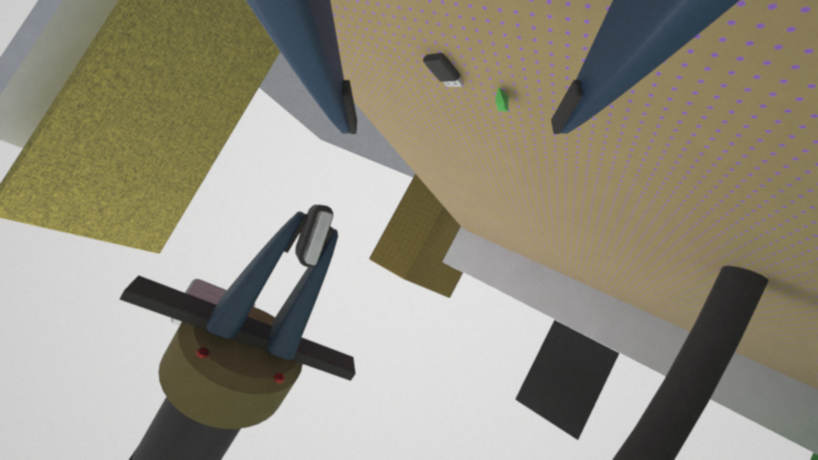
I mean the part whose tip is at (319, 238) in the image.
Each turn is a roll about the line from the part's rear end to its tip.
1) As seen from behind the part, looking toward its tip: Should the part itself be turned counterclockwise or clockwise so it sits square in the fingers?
Counterclockwise
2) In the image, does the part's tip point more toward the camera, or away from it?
Toward
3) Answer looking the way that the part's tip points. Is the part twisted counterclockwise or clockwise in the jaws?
Clockwise
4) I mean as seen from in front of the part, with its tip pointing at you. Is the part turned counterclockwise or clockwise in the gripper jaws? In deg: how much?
9° counterclockwise
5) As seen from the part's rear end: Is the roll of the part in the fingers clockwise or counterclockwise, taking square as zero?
Clockwise
